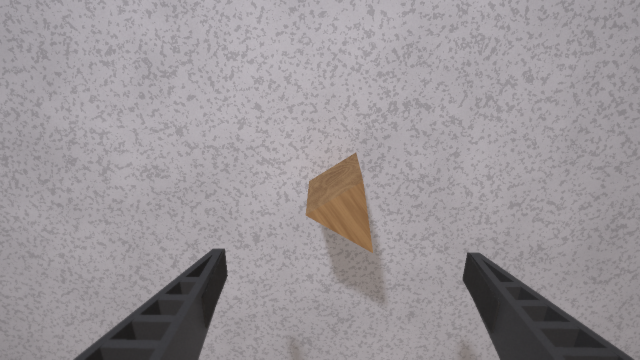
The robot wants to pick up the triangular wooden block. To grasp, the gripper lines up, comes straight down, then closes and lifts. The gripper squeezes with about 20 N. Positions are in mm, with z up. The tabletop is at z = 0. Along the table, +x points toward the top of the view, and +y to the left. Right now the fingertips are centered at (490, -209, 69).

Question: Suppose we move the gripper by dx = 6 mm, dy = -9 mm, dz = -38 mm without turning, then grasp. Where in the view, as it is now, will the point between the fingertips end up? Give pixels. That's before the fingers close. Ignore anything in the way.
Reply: (359, 210)

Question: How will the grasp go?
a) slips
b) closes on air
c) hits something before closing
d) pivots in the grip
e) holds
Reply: e

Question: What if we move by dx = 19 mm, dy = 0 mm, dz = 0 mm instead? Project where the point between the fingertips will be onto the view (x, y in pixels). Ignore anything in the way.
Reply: (346, 224)

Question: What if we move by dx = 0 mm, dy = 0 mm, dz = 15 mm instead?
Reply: (347, 287)
